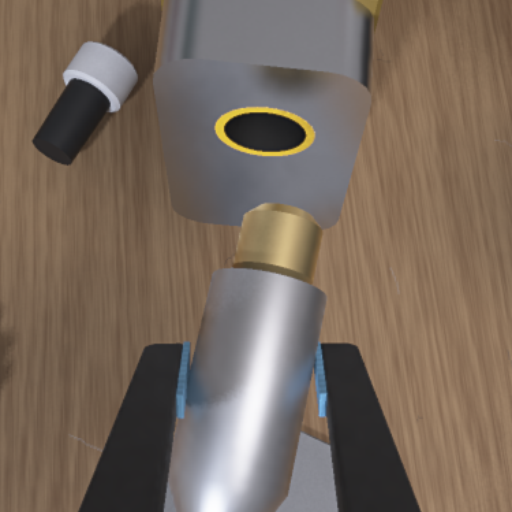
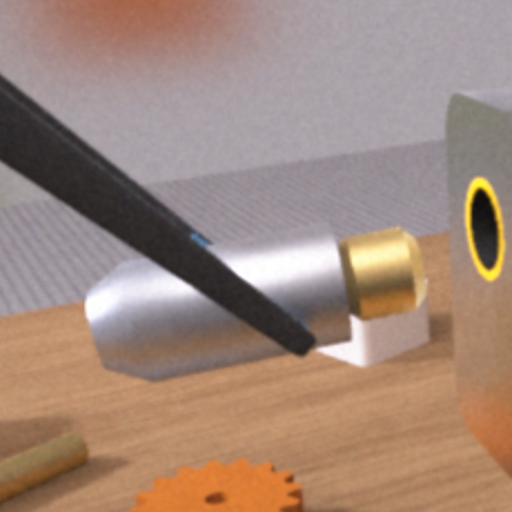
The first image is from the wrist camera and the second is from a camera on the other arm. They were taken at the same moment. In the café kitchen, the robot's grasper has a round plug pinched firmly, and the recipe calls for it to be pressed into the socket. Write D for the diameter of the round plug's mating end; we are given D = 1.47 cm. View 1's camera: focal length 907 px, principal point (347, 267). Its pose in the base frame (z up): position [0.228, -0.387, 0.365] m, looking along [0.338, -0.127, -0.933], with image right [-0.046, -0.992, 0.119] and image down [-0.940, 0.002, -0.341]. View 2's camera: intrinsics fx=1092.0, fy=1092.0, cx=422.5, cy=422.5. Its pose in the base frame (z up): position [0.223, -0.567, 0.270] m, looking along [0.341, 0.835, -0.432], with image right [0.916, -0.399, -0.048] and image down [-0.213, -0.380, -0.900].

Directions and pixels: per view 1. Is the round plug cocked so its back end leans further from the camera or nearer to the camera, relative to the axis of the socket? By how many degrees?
further, 5°
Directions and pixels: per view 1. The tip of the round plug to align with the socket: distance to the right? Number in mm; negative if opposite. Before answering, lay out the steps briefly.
Leading end at (285, 213), socket at (265, 132)
Gap along the axis ≈ 14.2 mm
Pushed straight in, it lands at (290, 144)
Its miss has a component of 26.5 px to the right
Scale that way ≈ 5.39 px/mm
Offset = 26.5 / 5.39 = 4.9 mm
So: -4.9
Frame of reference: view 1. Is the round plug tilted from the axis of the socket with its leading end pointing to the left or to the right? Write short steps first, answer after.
Leading end at (285, 213)
50 mm back along its center line: (225, 491)
If it were straight, that would be at (265, 494)
The difference has a component of 40.5 px to the left
At about 6.06 px/mm, that's 40.5 / 6.06 = 6.7 mm
Its back end leans asin(6.7 / 50) = 8° that way, so its leading end points to the right
So: right
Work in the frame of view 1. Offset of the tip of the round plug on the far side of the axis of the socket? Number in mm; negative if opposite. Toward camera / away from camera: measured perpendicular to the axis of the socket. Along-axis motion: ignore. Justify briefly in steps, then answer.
View 1: leading end at (285, 213), socket at (265, 132)
View 2: leading end at (419, 266), socket at (484, 229)
Let g be the gap along the axis, d the offset away from view 1's camera, and s the offset to the right in view 1
s ≈ 4.9 mm
In view 1 it looks 14.2 mm out along the axis: 0.88 g + 0.48 d - 0.01 s = 14.2
In view 2 it looks 4.8 mm across the axis (down is positive): 0.96 d + 0.28 s = 4.8
Solving: g = 14.2 mm, d = 3.6 mm
So: 3.6
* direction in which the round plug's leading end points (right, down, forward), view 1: [0.18, -0.95, 0.27]
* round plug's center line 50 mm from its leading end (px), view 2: (132, 324)
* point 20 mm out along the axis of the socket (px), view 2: (378, 244)
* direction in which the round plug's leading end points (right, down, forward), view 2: [0.97, -0.21, 0.11]
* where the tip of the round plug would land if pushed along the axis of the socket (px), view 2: (495, 255)
